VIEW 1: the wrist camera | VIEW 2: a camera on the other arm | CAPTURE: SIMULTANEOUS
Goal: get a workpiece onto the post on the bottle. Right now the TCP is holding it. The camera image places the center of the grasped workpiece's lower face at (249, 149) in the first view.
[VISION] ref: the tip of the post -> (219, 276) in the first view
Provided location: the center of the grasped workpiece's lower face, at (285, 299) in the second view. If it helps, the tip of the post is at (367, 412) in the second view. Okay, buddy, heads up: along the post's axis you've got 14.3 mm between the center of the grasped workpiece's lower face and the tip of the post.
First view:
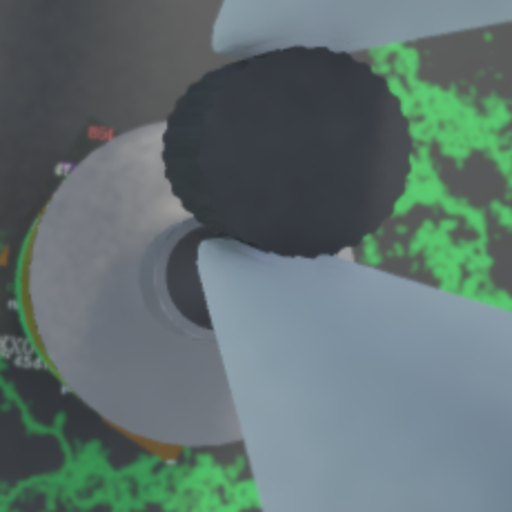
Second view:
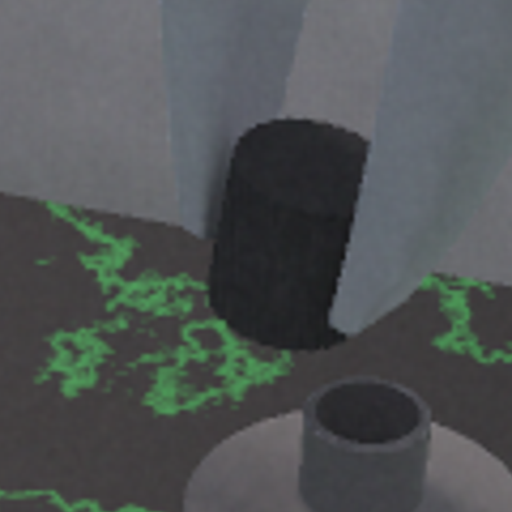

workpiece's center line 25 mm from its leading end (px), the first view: (296, 152)
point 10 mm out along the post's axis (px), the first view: (233, 275)
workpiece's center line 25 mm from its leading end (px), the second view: (312, 184)
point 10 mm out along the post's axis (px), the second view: (372, 364)
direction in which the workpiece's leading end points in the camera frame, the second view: [-0.21, 0.79, 0.58]
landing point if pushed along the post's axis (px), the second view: (281, 366)
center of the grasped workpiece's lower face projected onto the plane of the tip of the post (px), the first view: (227, 162)

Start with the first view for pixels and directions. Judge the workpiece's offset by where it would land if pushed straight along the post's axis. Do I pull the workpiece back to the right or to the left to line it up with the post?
left

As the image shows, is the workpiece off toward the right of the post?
Yes

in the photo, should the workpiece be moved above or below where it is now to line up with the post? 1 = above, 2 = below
2

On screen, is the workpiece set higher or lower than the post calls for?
higher

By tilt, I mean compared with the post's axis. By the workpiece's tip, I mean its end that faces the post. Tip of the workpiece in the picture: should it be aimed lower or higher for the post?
lower

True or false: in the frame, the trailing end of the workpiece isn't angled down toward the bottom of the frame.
False
